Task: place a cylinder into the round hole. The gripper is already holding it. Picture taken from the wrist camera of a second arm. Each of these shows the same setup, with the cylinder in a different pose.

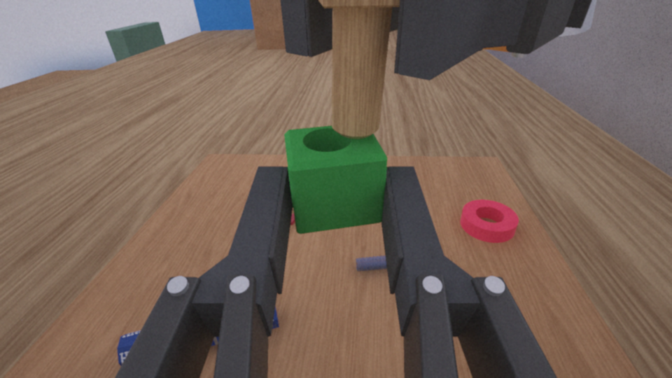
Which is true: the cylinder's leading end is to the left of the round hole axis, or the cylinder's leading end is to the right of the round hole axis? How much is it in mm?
10 mm right
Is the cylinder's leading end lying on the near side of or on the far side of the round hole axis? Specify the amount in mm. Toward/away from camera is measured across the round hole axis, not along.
4 mm to the far side
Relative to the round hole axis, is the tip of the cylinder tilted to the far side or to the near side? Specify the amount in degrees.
2° to the far side
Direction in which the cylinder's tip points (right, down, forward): [-0.02, 0.78, 0.62]
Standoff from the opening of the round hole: 1 mm

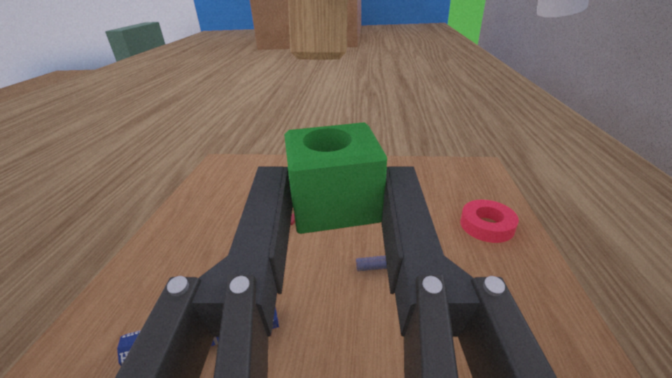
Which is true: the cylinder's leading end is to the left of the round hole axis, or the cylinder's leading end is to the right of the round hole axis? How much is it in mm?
2 mm left
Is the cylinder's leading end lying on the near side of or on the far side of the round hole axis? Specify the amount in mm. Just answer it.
1 mm to the far side
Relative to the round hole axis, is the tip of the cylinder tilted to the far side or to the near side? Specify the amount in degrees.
14° to the near side
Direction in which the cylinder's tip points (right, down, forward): [-0.01, 0.92, 0.39]
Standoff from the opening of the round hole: 26 mm

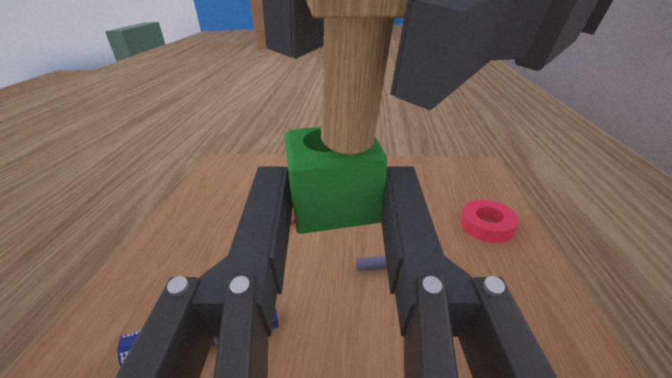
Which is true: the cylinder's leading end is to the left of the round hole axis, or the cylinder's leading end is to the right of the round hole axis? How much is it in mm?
6 mm right
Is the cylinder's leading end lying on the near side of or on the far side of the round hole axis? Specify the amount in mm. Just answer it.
9 mm to the near side
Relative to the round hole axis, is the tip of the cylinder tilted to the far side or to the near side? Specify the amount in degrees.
8° to the far side
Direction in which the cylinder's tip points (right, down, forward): [-0.05, 0.71, 0.70]
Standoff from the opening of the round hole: 4 mm

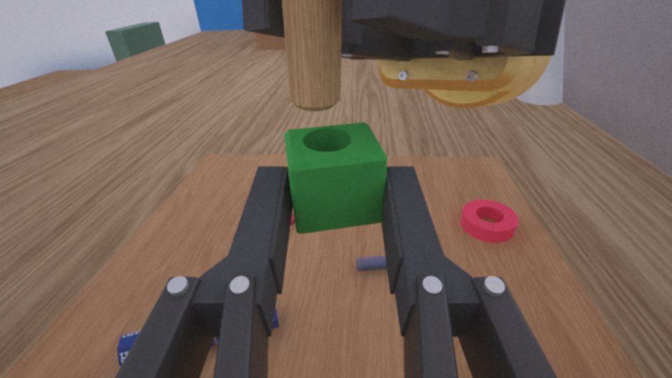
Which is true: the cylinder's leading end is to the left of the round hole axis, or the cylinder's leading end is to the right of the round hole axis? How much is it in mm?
3 mm left
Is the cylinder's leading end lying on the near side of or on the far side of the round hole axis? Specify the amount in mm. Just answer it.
3 mm to the far side
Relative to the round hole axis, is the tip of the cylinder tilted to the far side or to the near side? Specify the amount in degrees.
1° to the near side
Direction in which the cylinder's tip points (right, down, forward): [-0.01, 0.81, 0.58]
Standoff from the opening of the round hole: 12 mm

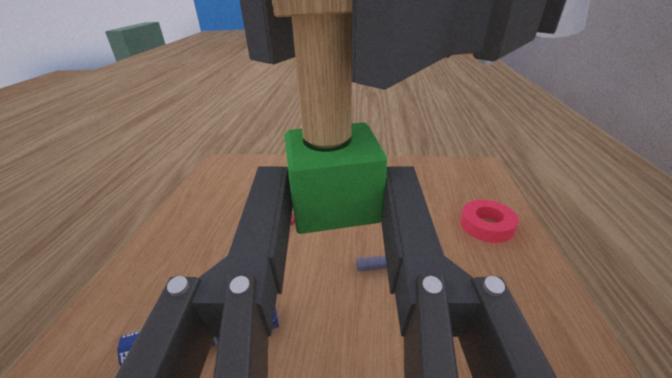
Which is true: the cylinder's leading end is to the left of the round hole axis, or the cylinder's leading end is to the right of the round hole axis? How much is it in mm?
0 mm
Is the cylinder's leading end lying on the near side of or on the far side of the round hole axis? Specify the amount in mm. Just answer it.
0 mm
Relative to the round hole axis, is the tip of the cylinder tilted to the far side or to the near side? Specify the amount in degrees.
0°
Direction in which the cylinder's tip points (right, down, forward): [0.02, 0.80, 0.60]
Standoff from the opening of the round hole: 0 mm

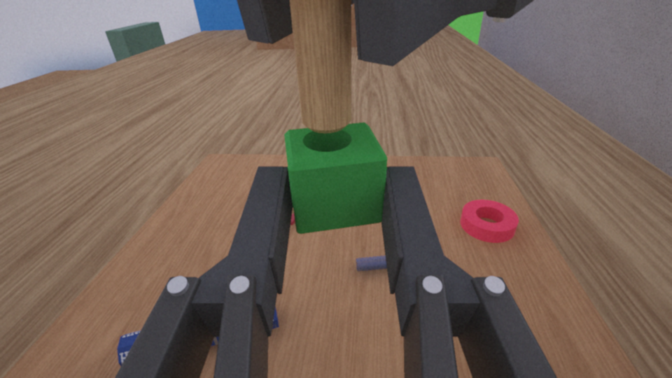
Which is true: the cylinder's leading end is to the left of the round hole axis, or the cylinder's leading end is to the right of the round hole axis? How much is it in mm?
0 mm
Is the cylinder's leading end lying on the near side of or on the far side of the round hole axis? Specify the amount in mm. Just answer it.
0 mm
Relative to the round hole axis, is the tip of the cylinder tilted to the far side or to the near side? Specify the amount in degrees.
0°
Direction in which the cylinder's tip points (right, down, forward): [0.03, 0.80, 0.60]
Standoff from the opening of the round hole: 5 mm
